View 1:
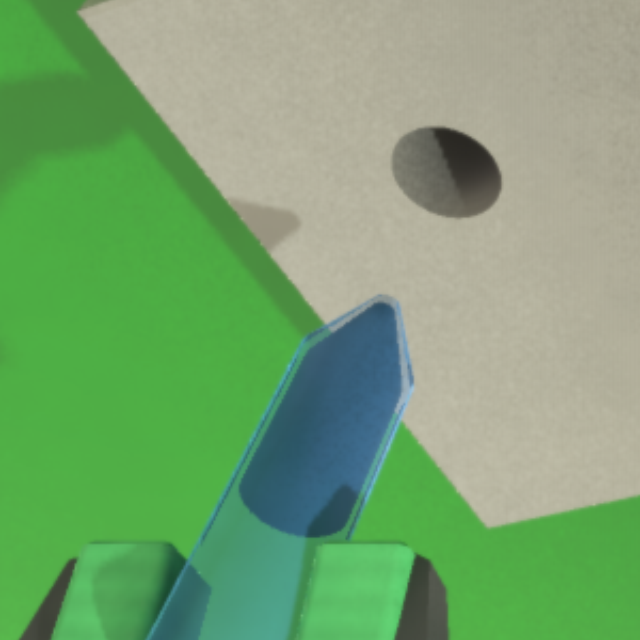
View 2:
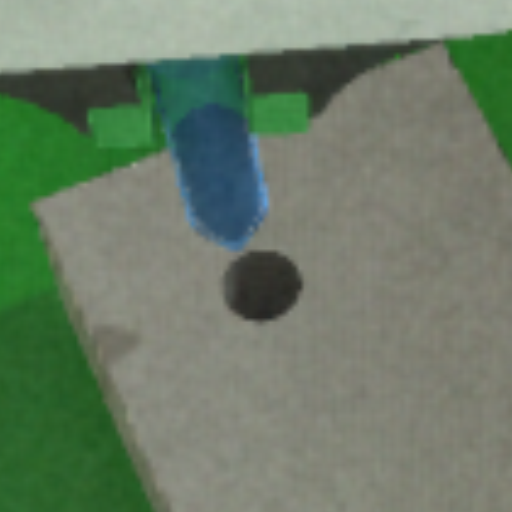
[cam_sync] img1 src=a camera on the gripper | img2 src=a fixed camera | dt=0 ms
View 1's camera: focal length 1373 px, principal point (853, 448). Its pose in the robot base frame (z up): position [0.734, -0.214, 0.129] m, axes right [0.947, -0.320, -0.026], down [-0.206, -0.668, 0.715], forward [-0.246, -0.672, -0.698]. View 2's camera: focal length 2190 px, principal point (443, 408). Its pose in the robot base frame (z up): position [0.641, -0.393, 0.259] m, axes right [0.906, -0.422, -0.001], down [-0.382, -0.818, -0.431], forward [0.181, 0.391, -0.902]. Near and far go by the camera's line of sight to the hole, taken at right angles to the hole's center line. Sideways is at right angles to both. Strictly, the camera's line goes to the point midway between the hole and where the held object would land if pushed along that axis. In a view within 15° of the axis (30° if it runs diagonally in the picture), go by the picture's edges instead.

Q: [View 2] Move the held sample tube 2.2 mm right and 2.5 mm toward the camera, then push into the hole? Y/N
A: No. That move goes the wrong way. Shift the held sample tube 2.2 mm right and 2.5 mm away from the camera. Then guide it straight in.

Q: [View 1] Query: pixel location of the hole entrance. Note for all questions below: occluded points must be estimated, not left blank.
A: (446, 173)

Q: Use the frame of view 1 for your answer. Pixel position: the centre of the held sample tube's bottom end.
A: (386, 304)

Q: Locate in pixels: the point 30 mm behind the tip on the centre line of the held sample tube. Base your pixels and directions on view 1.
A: (255, 586)

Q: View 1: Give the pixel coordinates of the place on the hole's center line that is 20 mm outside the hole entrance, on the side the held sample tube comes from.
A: (387, 319)

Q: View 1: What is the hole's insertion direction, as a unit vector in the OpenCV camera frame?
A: [0.03, -0.72, 0.70]

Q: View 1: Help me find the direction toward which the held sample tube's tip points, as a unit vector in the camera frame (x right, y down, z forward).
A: [0.06, -0.71, 0.70]

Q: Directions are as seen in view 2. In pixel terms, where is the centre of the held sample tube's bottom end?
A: (235, 243)

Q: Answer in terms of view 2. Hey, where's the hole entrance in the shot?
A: (261, 285)

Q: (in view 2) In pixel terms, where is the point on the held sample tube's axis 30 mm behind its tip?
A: (200, 92)

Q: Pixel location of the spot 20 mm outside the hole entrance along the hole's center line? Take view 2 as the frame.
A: (248, 199)

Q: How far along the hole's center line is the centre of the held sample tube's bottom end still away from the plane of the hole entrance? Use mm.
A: 15.1 mm

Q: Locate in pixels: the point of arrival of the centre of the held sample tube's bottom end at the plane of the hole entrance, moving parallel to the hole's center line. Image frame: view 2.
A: (246, 306)

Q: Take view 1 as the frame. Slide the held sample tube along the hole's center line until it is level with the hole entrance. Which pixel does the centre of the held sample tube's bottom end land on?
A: (430, 197)

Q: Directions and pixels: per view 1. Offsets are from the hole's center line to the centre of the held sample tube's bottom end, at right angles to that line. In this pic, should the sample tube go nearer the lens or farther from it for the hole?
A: Nearer

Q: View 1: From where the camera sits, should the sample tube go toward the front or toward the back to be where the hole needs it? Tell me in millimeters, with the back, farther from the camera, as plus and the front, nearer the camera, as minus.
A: -3.3 mm
